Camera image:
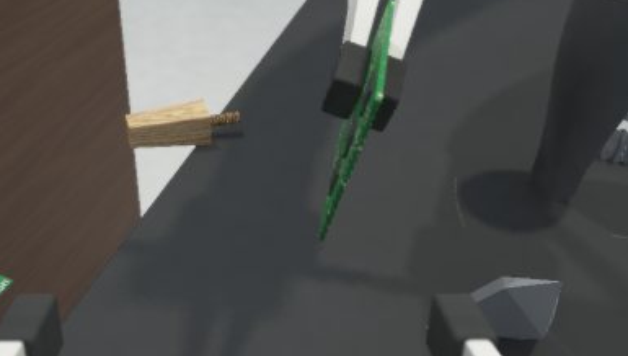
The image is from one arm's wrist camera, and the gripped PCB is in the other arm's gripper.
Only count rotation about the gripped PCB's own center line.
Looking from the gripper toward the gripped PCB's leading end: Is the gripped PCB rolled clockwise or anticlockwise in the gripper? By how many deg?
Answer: Clockwise, 2°
